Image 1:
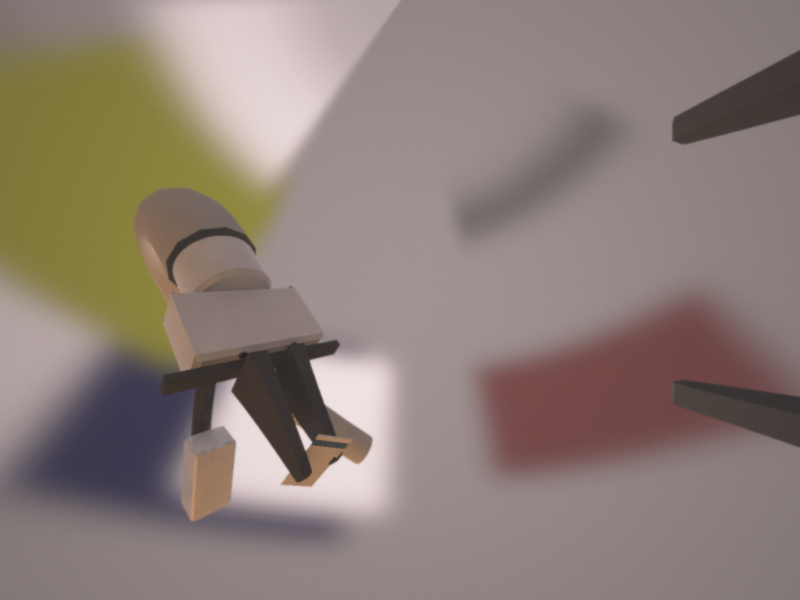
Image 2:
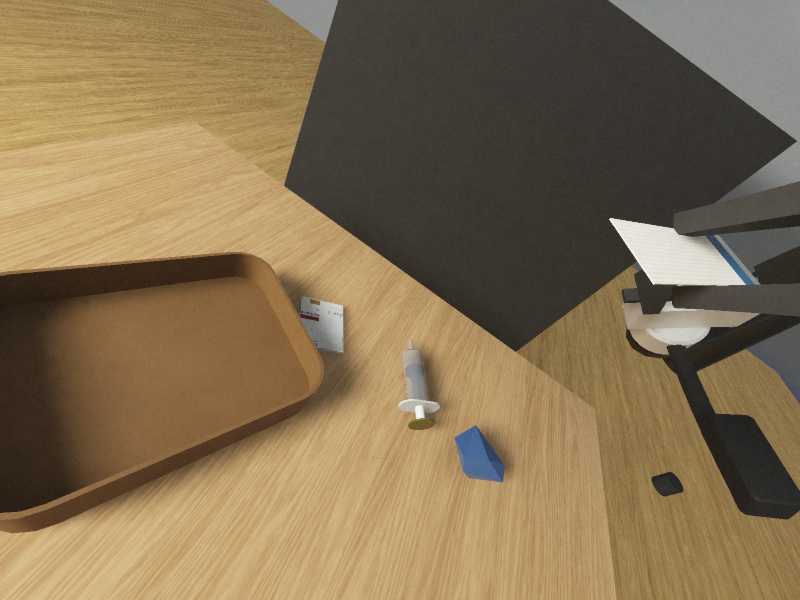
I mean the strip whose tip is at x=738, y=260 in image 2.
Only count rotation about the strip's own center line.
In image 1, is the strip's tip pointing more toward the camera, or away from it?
toward

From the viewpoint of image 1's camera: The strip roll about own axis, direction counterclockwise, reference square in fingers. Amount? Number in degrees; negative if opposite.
-31

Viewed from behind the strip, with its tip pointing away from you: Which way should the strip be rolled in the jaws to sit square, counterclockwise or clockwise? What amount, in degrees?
31° clockwise
